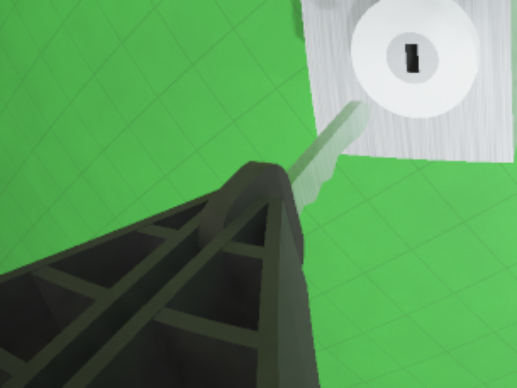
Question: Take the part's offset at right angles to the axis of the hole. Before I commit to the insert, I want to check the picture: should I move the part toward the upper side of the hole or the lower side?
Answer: Move it toward the upper side in the picture.
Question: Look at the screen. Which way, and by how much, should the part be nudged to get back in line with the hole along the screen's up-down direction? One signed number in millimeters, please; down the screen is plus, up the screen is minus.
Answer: -2.0 mm
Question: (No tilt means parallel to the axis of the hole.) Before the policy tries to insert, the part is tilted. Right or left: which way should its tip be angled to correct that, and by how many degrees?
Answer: Left, 2.2 degrees
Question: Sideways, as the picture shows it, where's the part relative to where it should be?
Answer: Too far left
